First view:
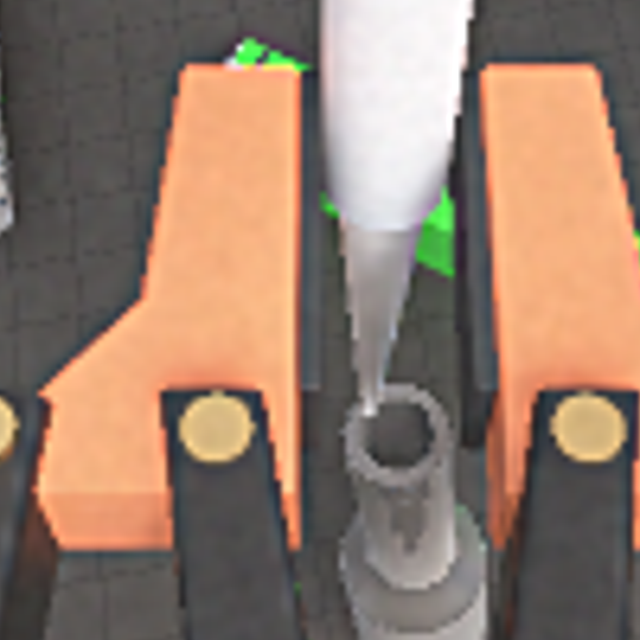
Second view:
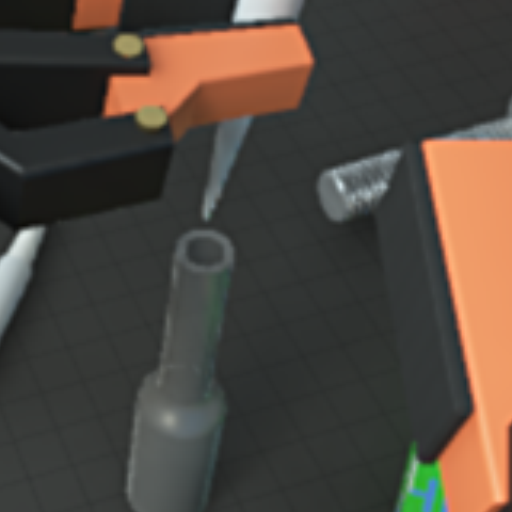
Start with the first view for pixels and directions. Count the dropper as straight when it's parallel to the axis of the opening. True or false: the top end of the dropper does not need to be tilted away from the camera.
True

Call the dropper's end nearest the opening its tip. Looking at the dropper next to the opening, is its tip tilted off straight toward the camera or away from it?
Its tip is tilted off toward the camera.

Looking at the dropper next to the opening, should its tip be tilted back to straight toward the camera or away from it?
Its tip should be tilted back away from the camera.

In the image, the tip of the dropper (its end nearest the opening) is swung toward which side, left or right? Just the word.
left

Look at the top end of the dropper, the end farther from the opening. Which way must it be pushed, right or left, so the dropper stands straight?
Left

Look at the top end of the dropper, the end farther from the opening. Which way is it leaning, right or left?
Right

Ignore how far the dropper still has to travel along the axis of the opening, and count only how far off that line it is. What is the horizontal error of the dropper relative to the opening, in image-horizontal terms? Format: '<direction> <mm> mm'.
left 2.6 mm

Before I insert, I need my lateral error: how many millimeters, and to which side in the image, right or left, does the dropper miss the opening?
2.6 mm, left

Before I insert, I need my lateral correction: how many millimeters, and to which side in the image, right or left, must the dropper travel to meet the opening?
2.6 mm, right
